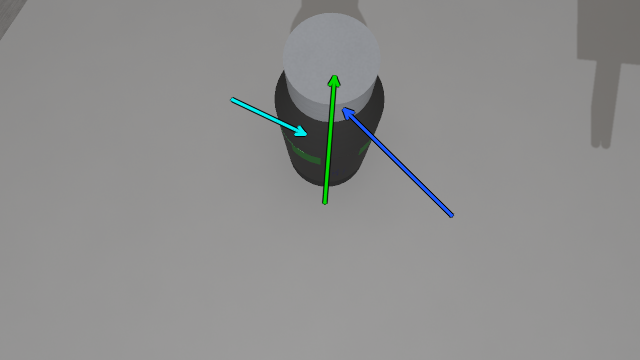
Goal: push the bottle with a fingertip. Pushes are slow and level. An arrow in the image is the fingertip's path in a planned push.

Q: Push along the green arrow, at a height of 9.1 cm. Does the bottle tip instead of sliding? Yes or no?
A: Yes
